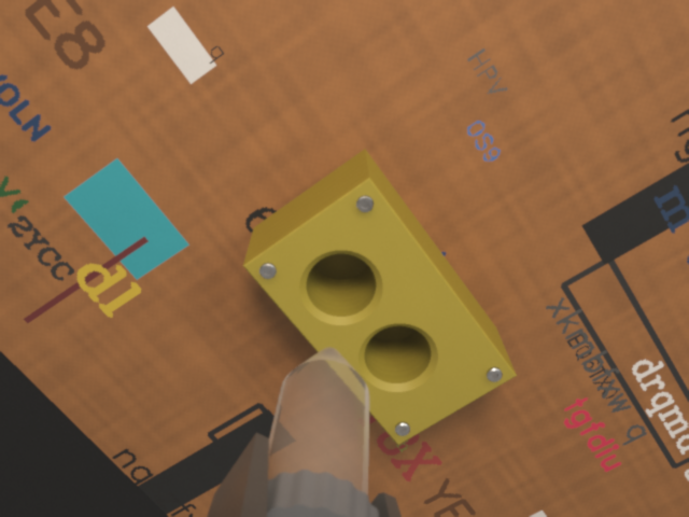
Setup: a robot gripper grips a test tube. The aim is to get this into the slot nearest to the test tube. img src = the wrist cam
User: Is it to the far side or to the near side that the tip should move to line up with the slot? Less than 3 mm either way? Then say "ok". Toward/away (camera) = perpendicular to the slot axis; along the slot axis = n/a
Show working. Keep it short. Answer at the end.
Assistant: Tip at (329, 356), slot at (341, 288)
Gap along the axis ≈ 42.3 mm
Pushed straight in, it lands at (330, 283)
Its miss has a component of 5.0 px to the near side
Scale that way ≈ 2.93 px/mm
Offset = 5.0 / 2.93 = 1.7 mm
Final answer: ok

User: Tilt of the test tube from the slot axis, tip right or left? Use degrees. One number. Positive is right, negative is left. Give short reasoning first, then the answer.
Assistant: Tip at (329, 356)
50 mm back along its center line: (313, 494)
If it were straight, that would be at (328, 495)
The difference has a component of 15.0 px left
At about 5.32 px/mm, that's 15.0 / 5.32 = 2.8 mm
Its rear end leans asin(2.8 / 50) = 3° that way, so its tip points right
Final answer: 3

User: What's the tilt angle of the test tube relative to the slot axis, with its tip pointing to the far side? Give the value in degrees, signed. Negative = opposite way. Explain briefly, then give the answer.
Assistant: If it were straight, the test tube would be seen about 31° from end-on
It's seen about 31° from end-on
Its rear end leans 31 - 31 = 0°
Final answer: 0

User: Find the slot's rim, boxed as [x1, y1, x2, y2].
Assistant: [306, 256, 376, 319]

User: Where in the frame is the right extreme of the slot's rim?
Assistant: (376, 288)

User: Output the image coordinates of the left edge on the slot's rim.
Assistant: (306, 288)

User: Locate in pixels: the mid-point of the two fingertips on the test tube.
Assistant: (305, 490)

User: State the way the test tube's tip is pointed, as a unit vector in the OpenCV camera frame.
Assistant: [0.04, -0.40, 0.92]

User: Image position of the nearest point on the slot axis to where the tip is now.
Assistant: (342, 361)
